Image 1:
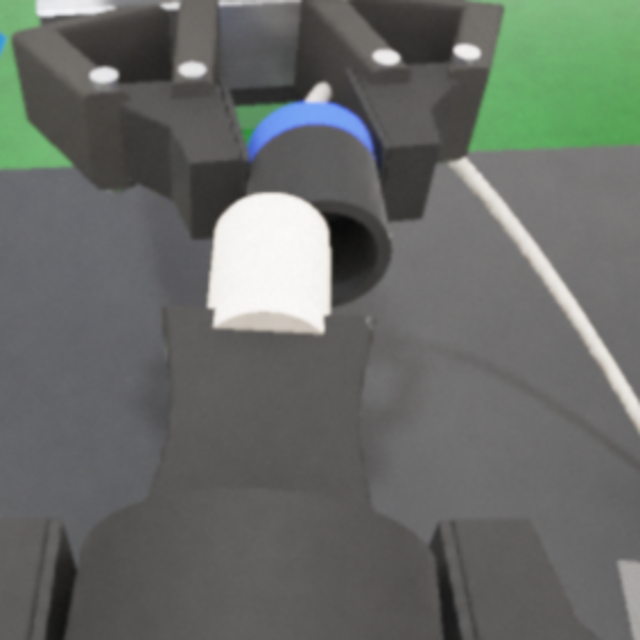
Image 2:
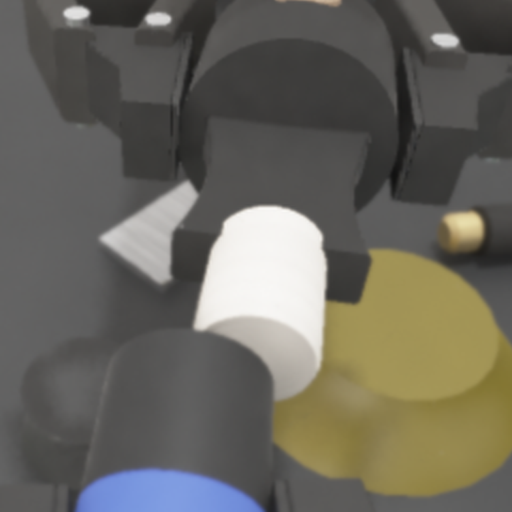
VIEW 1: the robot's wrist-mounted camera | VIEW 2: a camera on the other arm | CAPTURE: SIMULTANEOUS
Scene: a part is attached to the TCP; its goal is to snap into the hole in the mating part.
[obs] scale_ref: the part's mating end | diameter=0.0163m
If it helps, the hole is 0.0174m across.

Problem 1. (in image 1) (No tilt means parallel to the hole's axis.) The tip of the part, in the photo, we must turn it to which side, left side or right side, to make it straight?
left
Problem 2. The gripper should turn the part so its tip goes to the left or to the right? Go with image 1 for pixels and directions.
So the tip goes to the left.
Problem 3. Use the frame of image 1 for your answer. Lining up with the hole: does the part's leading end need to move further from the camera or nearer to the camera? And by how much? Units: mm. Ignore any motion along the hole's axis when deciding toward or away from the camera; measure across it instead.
Further, 6 mm
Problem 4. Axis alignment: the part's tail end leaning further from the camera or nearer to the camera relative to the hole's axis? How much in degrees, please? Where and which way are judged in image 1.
Further, 3.4 degrees
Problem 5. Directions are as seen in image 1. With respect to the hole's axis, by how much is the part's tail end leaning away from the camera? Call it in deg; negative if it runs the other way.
3.4
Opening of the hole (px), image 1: (319, 258)
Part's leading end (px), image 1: (271, 235)
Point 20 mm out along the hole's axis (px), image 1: (331, 357)
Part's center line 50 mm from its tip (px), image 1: (257, 559)
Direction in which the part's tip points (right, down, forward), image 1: [0.05, -0.81, 0.59]
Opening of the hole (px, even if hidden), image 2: (190, 384)
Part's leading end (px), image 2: (253, 361)
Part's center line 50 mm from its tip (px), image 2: (283, 151)
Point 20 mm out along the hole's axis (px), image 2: (204, 276)
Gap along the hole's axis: 1 mm
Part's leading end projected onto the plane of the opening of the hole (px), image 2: (253, 366)
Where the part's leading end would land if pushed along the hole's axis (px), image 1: (271, 231)
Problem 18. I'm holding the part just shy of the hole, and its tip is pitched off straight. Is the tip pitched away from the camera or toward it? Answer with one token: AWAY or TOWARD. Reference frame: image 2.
TOWARD
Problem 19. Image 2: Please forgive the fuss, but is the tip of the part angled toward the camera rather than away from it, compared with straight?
Yes
